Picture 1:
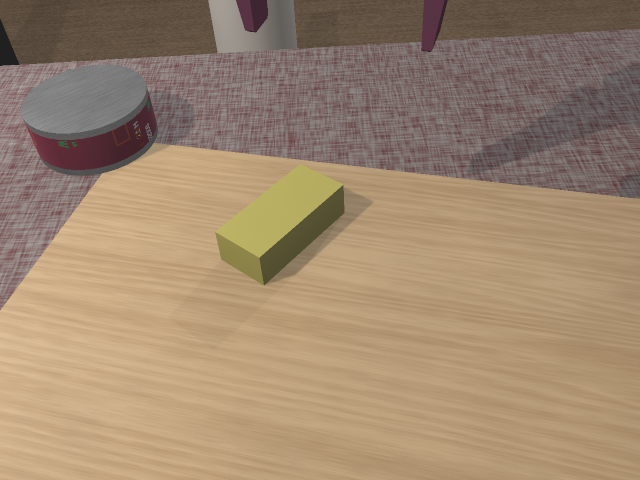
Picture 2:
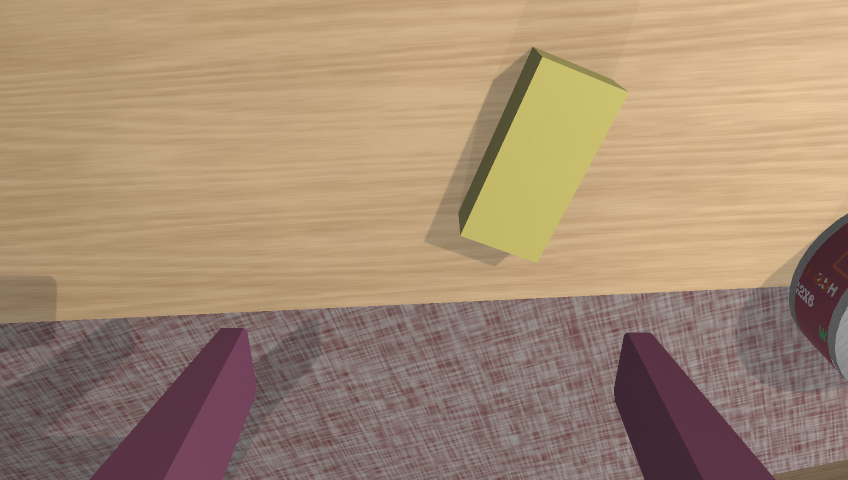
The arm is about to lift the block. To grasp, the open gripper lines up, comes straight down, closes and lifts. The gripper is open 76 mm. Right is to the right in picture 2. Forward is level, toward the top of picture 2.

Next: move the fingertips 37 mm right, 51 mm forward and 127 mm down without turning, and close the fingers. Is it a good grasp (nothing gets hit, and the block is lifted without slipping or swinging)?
No
